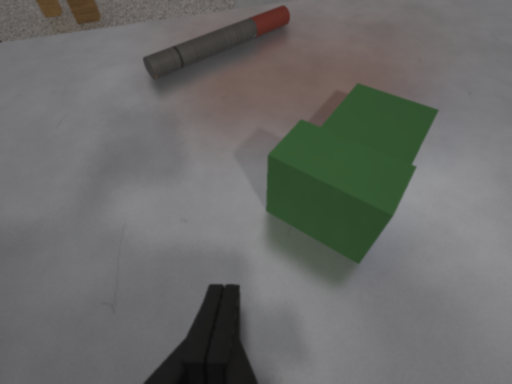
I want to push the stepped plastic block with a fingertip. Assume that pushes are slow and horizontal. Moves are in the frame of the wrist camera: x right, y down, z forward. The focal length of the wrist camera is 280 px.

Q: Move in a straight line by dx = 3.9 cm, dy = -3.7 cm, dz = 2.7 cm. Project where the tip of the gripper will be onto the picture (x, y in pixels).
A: (314, 207)

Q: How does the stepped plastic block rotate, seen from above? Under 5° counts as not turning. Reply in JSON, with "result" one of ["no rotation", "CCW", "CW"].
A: {"result": "no rotation"}

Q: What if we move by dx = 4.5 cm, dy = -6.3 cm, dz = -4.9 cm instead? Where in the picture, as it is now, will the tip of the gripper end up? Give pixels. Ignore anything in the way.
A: (420, 96)

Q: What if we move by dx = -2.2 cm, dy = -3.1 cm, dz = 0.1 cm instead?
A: (165, 228)
